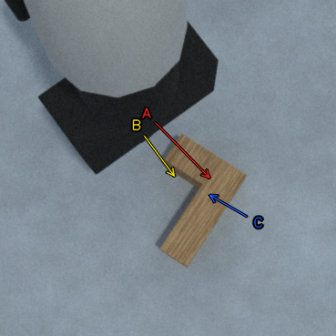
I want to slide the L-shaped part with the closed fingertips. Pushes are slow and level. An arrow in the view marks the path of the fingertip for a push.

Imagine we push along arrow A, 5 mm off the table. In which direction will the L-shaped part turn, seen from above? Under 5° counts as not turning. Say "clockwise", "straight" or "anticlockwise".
clockwise
